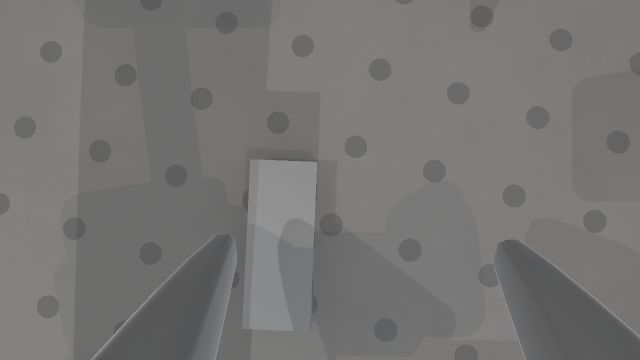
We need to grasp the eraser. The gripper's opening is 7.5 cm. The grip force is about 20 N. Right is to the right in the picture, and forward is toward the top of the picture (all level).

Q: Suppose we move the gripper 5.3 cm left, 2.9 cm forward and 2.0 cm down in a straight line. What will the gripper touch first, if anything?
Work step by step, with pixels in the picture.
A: Path of the gripper's tip: [365, 250] to [204, 156]
Height above the table: 4.1 cm to 2.2 cm
Nothing is in the way.
Answer: Nothing
